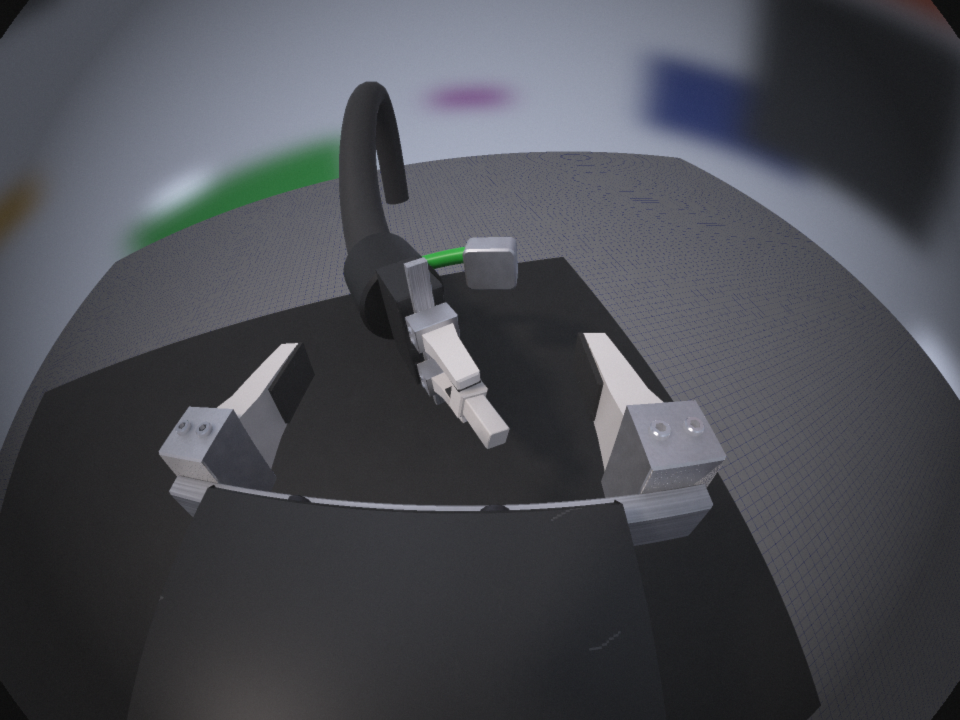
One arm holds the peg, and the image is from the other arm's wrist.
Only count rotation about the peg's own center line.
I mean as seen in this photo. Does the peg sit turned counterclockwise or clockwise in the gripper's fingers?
Clockwise
